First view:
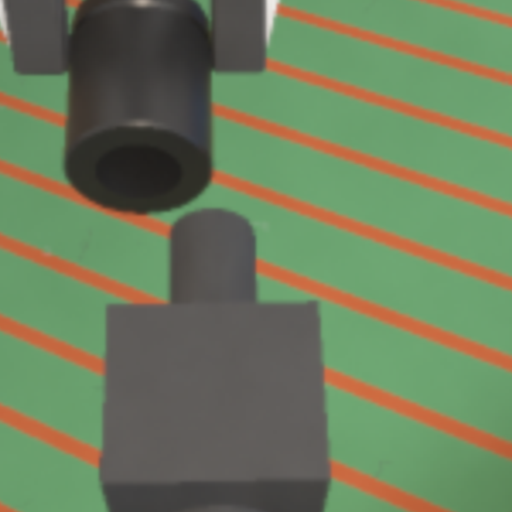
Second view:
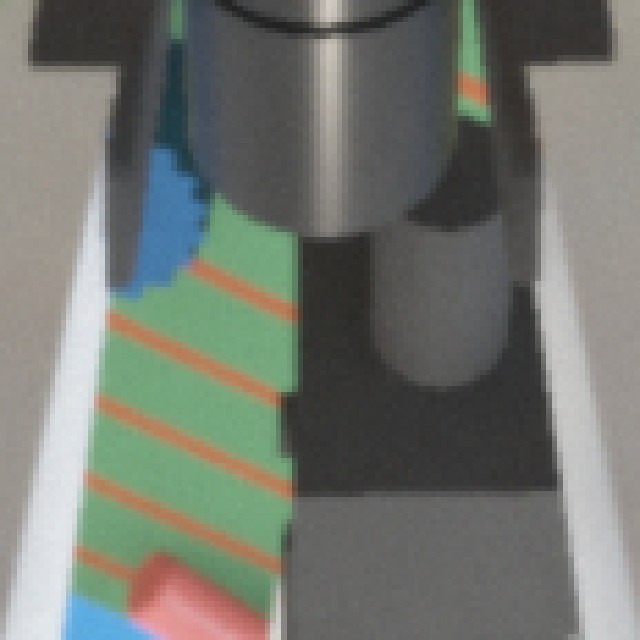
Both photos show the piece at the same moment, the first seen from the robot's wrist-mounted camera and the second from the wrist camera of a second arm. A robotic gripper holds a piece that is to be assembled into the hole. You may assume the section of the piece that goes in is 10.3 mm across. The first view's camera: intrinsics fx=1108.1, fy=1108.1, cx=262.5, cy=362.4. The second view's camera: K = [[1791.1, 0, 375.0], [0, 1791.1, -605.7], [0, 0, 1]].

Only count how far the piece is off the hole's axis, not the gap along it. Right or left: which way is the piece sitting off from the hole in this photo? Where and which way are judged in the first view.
right

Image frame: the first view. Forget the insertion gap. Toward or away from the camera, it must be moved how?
Toward the camera

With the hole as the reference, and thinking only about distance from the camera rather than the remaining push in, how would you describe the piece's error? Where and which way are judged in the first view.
Further from the camera than the target
